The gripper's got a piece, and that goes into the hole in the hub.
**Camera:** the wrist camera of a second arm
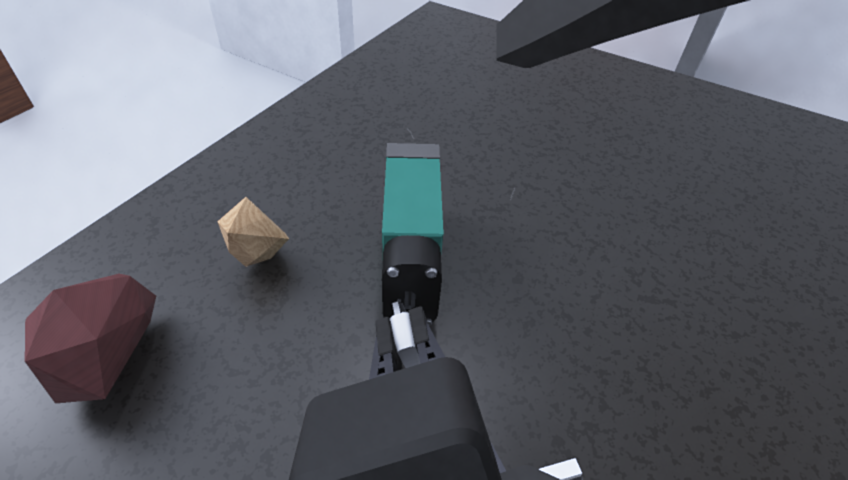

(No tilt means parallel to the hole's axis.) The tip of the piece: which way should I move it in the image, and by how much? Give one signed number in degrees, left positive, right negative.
-10.2°
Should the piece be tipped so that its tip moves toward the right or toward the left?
Its tip should move toward the right.
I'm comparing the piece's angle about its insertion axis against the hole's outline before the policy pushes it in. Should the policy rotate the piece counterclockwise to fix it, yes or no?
No.
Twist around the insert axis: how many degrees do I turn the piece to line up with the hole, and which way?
16.0°, clockwise
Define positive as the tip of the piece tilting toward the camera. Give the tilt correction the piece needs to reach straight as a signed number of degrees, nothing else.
4.7
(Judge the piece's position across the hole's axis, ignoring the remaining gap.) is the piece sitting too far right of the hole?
no
